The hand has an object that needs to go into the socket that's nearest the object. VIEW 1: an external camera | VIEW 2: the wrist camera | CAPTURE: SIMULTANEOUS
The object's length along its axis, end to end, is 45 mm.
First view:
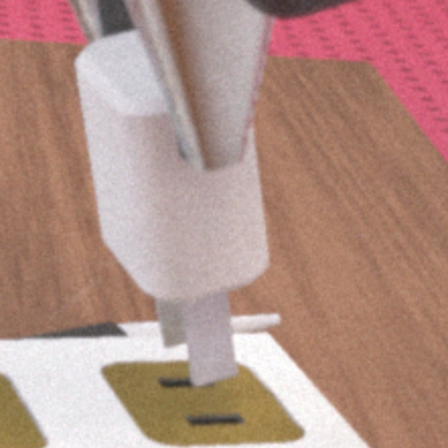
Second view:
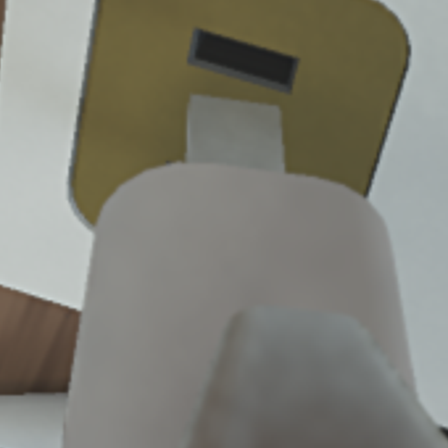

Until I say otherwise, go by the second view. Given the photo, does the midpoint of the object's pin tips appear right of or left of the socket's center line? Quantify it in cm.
Right, 0.1 cm
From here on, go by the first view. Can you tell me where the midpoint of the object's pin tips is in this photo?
(199, 361)
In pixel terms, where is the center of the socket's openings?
(200, 400)
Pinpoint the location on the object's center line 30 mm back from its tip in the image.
(172, 164)
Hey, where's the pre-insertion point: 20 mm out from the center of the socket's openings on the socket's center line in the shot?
(216, 267)
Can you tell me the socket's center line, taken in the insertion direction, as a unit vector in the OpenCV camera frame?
[-0.09, 0.92, 0.38]
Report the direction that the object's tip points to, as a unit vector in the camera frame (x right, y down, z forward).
[0.14, 0.88, 0.46]
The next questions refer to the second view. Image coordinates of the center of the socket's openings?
(226, 128)
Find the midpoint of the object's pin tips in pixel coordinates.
(218, 176)
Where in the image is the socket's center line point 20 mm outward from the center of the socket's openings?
(152, 297)
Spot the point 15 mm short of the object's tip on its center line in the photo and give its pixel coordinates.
(219, 319)
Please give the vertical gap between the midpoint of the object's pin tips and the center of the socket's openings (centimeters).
0.6 cm
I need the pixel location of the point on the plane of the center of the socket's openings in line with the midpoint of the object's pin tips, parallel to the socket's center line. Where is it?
(237, 131)
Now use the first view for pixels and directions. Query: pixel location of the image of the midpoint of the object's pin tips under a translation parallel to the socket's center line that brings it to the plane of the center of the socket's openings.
(195, 401)
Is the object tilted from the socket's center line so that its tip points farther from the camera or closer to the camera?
Farther
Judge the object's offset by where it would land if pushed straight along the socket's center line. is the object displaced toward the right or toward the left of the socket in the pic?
toward the left
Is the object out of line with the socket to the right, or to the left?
left
